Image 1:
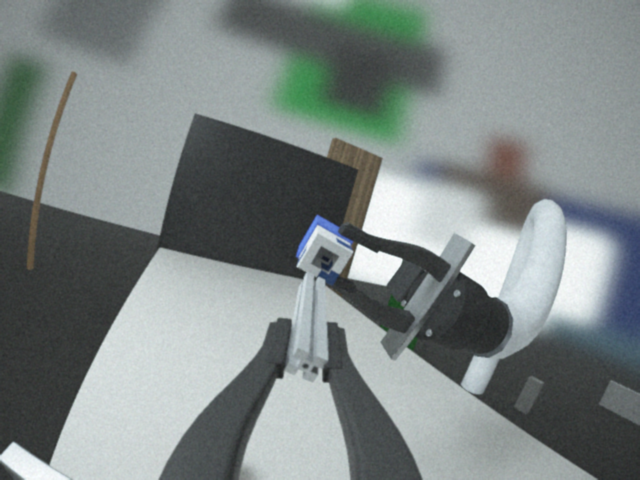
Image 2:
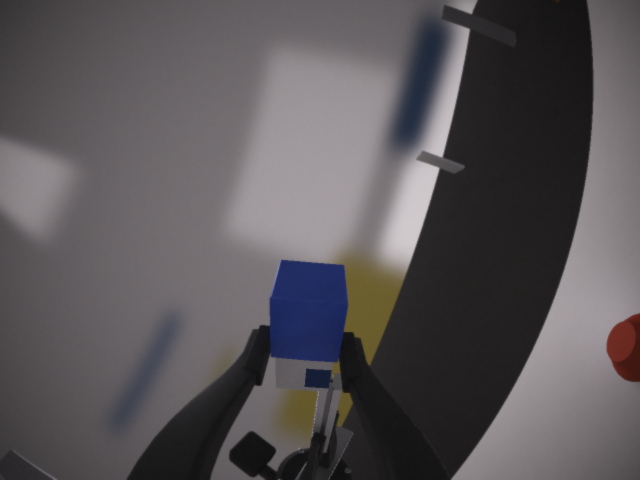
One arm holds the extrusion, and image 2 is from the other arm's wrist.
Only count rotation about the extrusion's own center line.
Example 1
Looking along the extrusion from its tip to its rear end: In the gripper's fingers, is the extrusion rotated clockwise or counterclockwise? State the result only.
Counterclockwise

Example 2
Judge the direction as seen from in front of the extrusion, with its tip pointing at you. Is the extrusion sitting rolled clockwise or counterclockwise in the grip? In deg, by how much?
22.4° counterclockwise

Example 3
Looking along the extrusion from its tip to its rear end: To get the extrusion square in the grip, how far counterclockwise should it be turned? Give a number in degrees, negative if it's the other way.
-22.4

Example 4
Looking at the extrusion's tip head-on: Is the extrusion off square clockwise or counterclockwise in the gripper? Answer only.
Counterclockwise
